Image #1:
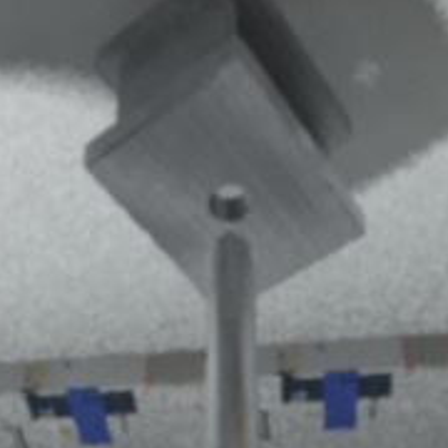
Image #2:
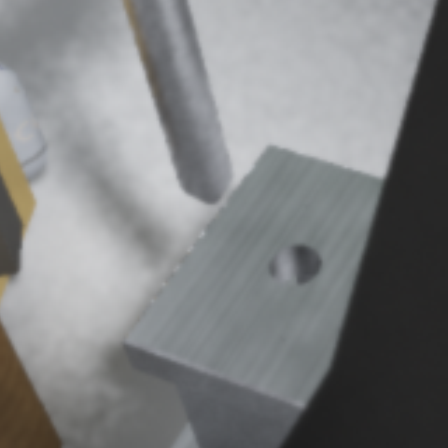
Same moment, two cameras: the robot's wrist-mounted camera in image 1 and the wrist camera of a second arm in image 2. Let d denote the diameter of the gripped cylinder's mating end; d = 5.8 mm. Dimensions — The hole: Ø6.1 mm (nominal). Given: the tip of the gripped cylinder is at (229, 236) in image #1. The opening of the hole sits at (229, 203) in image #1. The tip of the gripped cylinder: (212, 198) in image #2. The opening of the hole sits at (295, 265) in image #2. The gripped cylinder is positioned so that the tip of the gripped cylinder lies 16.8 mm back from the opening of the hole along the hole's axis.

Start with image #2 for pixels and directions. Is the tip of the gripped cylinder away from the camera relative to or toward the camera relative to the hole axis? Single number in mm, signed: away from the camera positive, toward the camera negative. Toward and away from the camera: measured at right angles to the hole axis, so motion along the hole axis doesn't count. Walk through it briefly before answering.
Image #2: leading end at (212, 198), hole at (295, 265)
Image #1: leading end at (229, 236), hole at (229, 203)
Let g be the gap along the axis, d the offset away from image #2's camera, and s the offset to the right in image #2
s ≈ -7.0 mm
In image #2 it looks 9.1 mm out along the axis: 0.64 g + 0.77 d + 0.03 s = 9.1
In image #1 it looks -0.1 mm across the axis (right is positive): 0.97 d - 0.24 s = -0.1
Solving: g = 16.8 mm, d = -1.8 mm
So: -1.8

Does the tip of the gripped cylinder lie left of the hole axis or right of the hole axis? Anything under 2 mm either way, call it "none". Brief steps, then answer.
Leading end at (212, 198), hole at (295, 265)
Gap along the axis ≈ 16.8 mm
Pushed straight in, it lands at (239, 293)
Its miss has a component of 61.3 px left
Scale that way ≈ 8.76 px/mm
Offset = 61.3 / 8.76 = 7.0 mm
So: left
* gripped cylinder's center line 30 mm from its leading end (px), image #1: (232, 409)
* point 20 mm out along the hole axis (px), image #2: (268, 149)
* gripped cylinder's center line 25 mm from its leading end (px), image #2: (162, 23)
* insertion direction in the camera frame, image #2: [0.03, 0.71, 0.70]
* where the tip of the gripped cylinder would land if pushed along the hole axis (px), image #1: (228, 158)
